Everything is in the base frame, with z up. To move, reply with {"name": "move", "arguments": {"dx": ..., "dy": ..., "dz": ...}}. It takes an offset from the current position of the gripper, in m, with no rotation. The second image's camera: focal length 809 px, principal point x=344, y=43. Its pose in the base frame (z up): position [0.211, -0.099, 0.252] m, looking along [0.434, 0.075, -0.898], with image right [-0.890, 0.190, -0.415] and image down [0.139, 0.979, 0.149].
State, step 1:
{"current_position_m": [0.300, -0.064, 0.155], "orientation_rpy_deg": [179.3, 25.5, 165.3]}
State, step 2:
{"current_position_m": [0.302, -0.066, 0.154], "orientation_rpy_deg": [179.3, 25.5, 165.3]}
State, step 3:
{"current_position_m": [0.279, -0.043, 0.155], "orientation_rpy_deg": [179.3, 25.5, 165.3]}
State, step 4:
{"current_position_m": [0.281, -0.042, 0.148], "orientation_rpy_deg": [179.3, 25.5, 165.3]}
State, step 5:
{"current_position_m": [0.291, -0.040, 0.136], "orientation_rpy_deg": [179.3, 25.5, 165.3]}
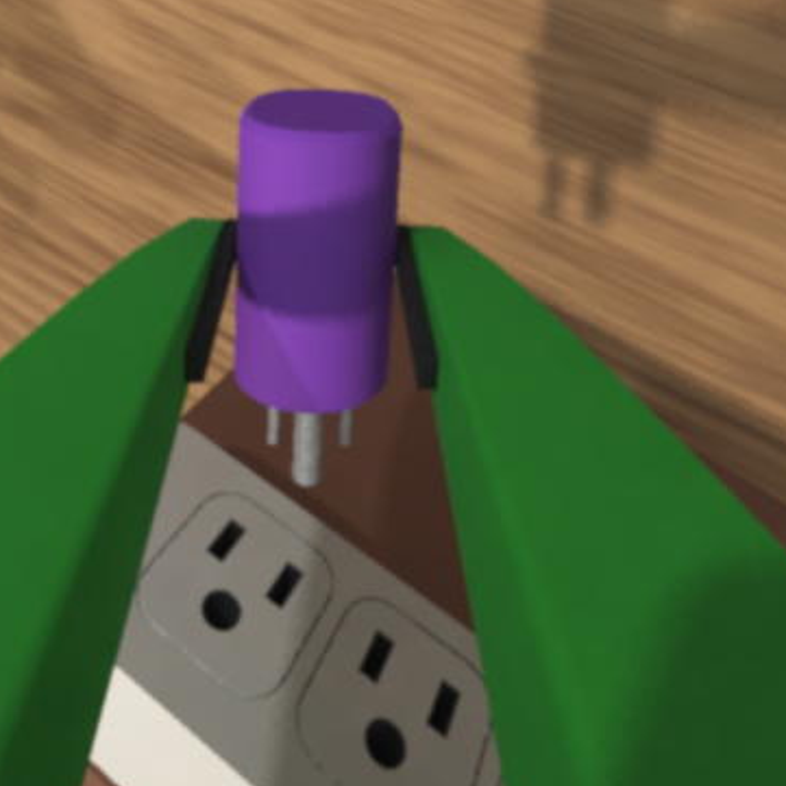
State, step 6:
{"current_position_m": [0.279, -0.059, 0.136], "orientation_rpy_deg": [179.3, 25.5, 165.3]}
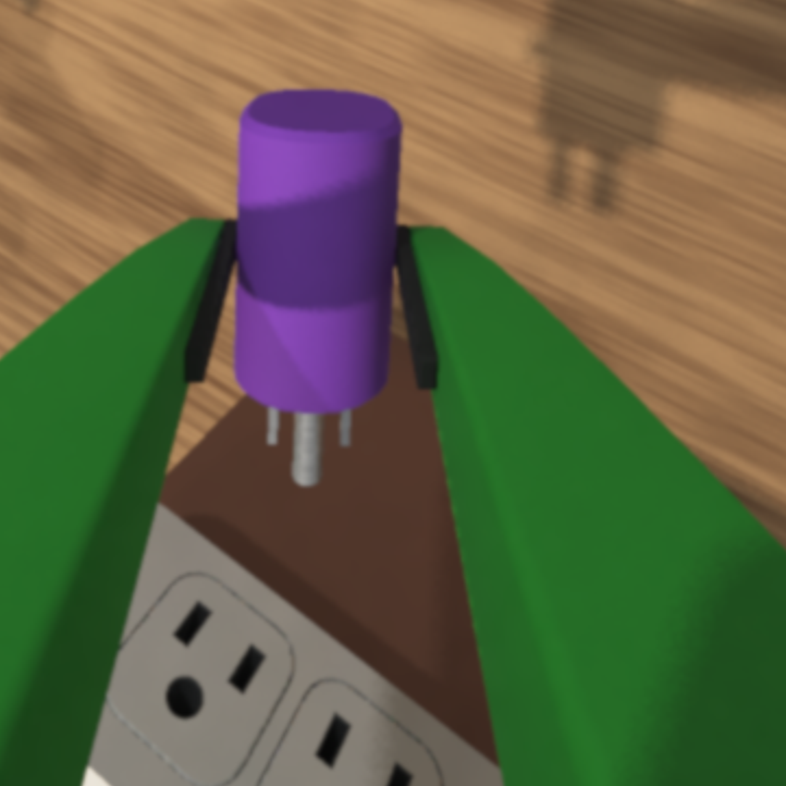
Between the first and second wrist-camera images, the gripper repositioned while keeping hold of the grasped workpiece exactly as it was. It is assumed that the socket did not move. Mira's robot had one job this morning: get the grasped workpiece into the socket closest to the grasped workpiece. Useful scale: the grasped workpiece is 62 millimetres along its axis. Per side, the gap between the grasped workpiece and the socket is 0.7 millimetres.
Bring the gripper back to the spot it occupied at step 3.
{"name": "move", "arguments": {"dx": 0.000, "dy": 0.016, "dz": 0.019}}
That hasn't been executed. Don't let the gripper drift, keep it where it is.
{"name": "move", "arguments": {"dx": 0.000, "dy": 0.000, "dz": 0.000}}
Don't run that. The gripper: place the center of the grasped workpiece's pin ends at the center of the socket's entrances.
{"name": "move", "arguments": {"dx": 0.026, "dy": 0.038, "dz": 0.008}}
